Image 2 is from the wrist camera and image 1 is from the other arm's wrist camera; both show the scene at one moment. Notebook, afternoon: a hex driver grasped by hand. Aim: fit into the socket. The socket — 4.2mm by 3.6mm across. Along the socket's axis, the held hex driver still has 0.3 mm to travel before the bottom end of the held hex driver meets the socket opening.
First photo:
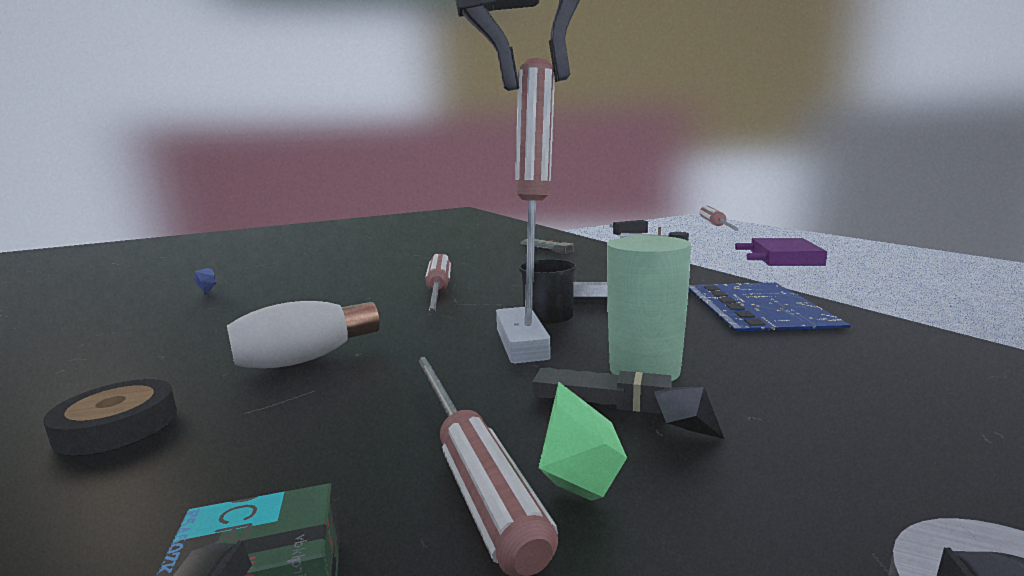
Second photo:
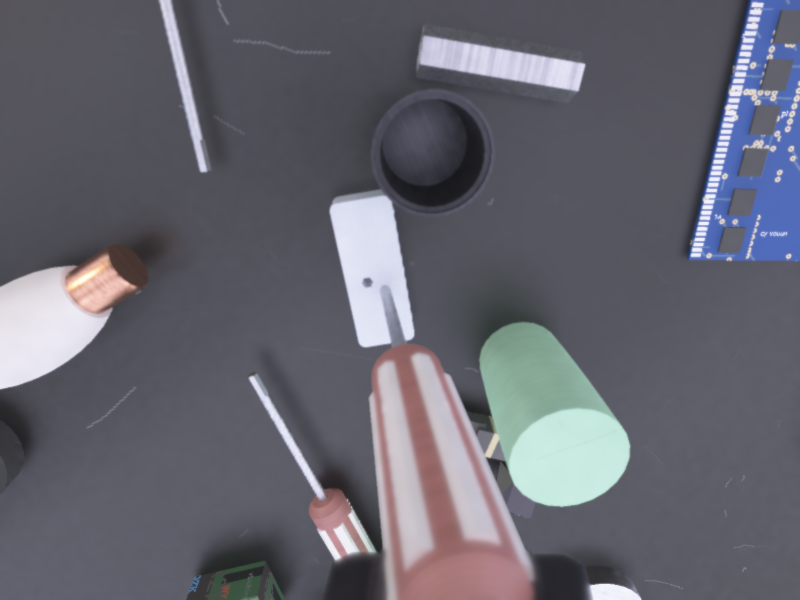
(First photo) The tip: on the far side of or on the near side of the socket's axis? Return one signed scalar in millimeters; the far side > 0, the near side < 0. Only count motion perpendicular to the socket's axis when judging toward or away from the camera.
-2.6

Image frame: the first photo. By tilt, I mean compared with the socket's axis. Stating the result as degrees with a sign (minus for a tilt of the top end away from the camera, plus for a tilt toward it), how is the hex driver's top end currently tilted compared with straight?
-5°

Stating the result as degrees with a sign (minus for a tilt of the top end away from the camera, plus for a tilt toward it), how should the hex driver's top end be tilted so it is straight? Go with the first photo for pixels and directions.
+5°

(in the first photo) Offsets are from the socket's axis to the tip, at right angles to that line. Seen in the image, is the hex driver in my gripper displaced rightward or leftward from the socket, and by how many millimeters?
Rightward, 6.2 mm

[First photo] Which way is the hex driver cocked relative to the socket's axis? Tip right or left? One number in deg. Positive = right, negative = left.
-4

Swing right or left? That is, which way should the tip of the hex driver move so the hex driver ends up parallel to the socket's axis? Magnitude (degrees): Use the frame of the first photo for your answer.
Right, 4°

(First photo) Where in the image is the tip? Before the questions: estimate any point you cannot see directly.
x=528, y=325

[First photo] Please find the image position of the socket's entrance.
x=516, y=324

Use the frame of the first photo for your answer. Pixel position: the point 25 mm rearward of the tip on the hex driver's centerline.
x=529, y=279

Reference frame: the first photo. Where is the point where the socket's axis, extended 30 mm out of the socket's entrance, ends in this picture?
x=514, y=270

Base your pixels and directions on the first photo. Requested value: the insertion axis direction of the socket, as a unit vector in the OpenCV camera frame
[0.04, 0.96, 0.27]

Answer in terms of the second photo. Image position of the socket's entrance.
x=367, y=282

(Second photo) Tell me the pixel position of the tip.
x=385, y=289

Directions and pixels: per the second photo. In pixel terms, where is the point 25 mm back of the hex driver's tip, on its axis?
x=391, y=312

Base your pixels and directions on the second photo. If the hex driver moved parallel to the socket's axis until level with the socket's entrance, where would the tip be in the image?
x=385, y=289

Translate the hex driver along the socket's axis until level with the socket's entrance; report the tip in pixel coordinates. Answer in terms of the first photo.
x=528, y=325

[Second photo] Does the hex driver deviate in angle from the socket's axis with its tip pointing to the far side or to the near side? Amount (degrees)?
Far side, 5°

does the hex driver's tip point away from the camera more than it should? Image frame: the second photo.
yes
